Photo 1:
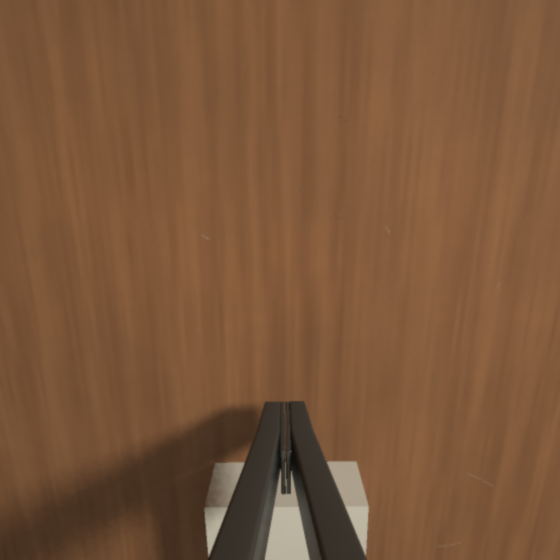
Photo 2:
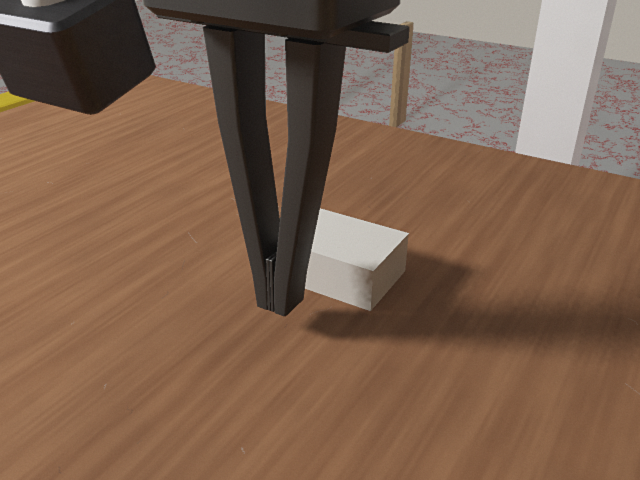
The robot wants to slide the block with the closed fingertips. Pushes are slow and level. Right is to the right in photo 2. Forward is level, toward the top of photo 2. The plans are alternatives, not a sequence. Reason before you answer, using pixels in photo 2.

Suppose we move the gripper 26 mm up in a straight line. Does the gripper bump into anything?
Path of the gripper's tip: (280, 302) to (279, 253)
Height above the table: 12 mm to 39 mm
Nothing is in the way.
Answer: No

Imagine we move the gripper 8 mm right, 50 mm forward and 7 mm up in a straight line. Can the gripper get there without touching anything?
Path of the gripper's tip: (280, 302) to (301, 234)
Height above the table: 12 mm to 19 mm
After 25 mm, a finger hits the block at (313, 251).
Answer: No.

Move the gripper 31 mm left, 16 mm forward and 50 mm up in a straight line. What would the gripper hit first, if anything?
Path of the gripper's tip: (280, 302) to (209, 188)
Height above the table: 12 mm to 62 mm
Nothing is in the way.
Answer: Nothing
